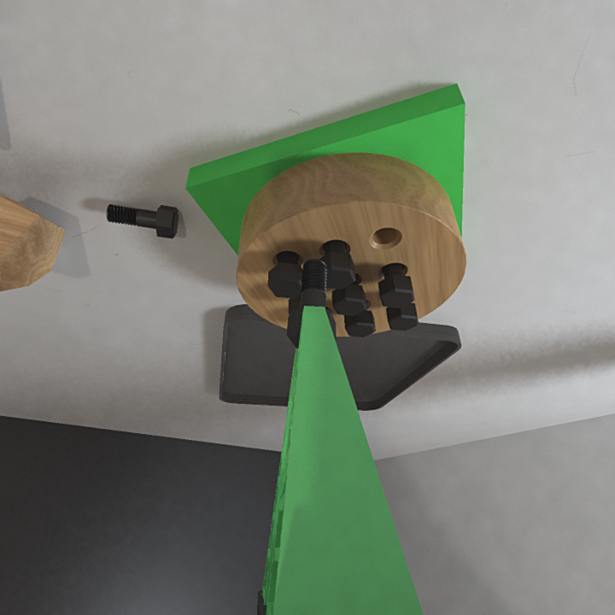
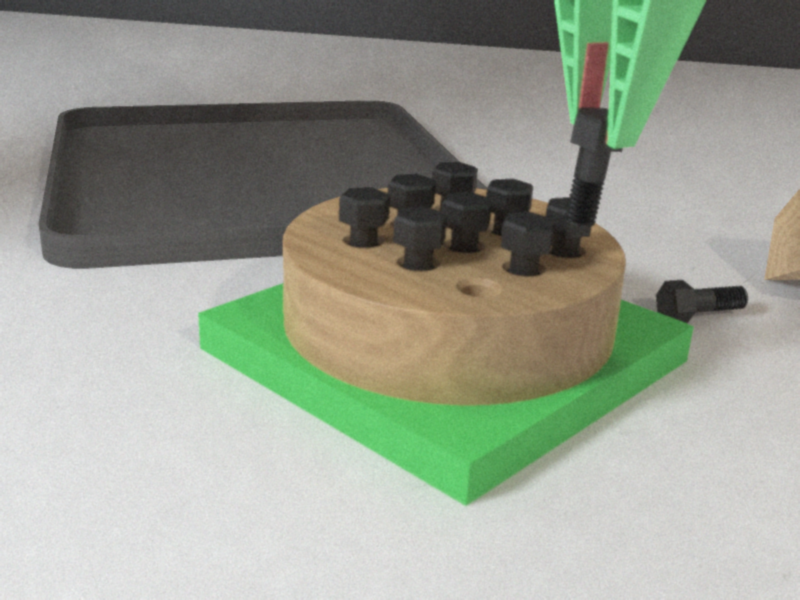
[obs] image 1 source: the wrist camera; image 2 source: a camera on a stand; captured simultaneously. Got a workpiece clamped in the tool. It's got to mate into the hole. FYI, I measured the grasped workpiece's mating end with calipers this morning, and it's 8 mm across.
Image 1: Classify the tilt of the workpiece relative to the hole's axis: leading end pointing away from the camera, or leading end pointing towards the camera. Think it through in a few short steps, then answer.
Leading end at [314, 266]
10 mm back along its center line: [313, 290]
If it were straight, that would be at [315, 291]
The difference has a component of 1.2 px towards the camera
At about 1.82 px/mm, that's 1.2 / 1.82 = 0.7 mm
Its tail end leans asin(0.7 / 10) = 4° that way, so its leading end points away from the camera
=> Away
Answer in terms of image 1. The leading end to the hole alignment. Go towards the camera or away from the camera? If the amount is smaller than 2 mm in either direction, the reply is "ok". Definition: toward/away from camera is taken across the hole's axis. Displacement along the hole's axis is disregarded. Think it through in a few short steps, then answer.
Image 1: leading end at [314, 266], hole at [385, 238]
Image 2: leading end at [579, 221], hole at [478, 287]
Let g be the gap along the axis, d the offset away from image 1's camera, and s the offset to the right in image 1
s ≈ -24.6 mm
In image 1 it looks 4.4 mm out along the axis: 0.76 g + 0.65 d + 0.08 s = 4.4
In image 2 it looks 23.8 mm across the axis (right is positive): -0.68 d - 0.73 s = 23.8
Solving: g = 15.7 mm, d = -8.6 mm
=> Away
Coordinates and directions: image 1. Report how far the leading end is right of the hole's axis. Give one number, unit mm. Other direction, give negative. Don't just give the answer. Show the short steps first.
Leading end at [314, 266], hole at [385, 238]
Gap along the axis ≈ 15.5 mm
Pushed straight in, it lands at [314, 230]
Its miss has a component of 70.4 px left
Scale that way ≈ 2.86 px/mm
Offset = 70.4 / 2.86 = 24.6 mm
=> -24.6
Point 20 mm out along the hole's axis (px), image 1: [392, 284]
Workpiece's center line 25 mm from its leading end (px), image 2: [600, 125]
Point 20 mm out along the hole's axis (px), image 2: [485, 212]
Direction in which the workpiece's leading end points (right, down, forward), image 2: [-0.12, 0.89, 0.45]
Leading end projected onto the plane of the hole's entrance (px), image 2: [572, 278]
